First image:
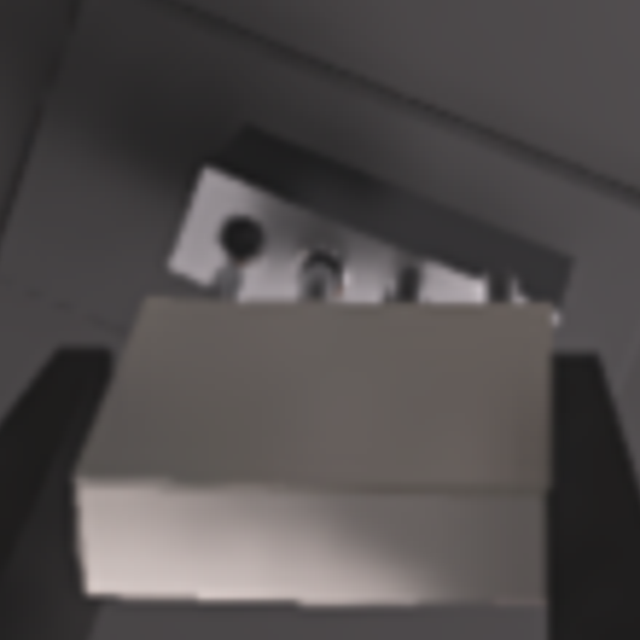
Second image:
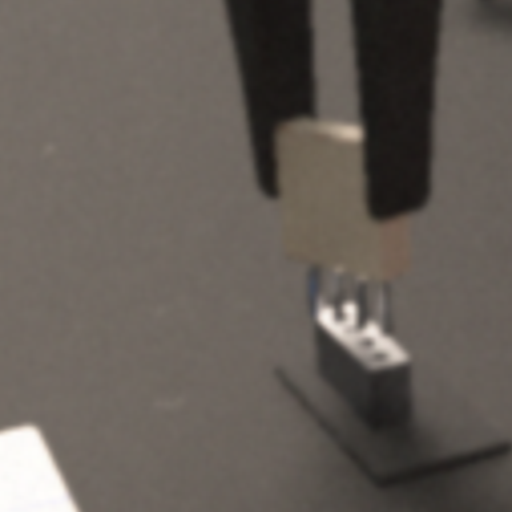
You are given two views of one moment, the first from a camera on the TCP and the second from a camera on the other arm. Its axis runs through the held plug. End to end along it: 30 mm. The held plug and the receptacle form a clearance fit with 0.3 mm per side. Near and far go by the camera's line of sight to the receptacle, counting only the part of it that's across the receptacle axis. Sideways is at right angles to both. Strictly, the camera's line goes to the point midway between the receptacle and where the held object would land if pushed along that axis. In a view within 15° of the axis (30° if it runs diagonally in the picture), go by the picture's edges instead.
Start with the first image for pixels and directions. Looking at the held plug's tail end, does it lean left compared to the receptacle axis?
no
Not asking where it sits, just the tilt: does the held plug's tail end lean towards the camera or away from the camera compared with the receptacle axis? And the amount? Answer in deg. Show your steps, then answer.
If it were straight, the held plug would be seen about 22° from end-on
It's seen about 24° from end-on
Its tail end leans 24 - 22 = 2° away from the camera, so its leading end points towards the camera
=> away, 2°
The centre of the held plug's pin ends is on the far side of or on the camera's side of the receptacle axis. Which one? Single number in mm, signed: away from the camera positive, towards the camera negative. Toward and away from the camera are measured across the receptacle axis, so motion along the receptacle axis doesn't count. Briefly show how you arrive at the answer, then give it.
The first image: leading end at [364, 281], receptacle at [361, 291]
The second image: leading end at [350, 325], receptacle at [360, 335]
Let g be the gap along the axis, d the offset away from the first image's camera, and s the offset to the right in the first image
s ≈ -0.1 mm
In the first image it looks -0.6 mm out along the axis: 0.37 g + 0.93 d = -0.6
In the second image it looks 1.7 mm out along the axis: 0.9 g + 0.11 d + 0.42 s = 1.7
Solving: g = 2.1 mm, d = -1.5 mm
=> -1.5
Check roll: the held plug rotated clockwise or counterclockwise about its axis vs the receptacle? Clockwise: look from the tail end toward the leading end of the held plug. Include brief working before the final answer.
Across its leading end, its midline runs from [215, 279] to [515, 282]
Matched to the receptacle, that would run from [222, 229] to [505, 331]
So it's rolled about 21° counterclockwise
=> counterclockwise
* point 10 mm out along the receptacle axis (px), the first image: [327, 351]
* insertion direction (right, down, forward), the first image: [0.10, -0.15, 0.98]
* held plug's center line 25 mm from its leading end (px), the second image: [340, 163]
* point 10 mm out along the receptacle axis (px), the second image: [357, 275]
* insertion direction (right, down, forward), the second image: [0.04, 0.93, 0.36]
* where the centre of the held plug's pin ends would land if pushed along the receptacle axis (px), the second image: [351, 337]
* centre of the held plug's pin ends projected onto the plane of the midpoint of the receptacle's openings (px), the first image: [370, 269]
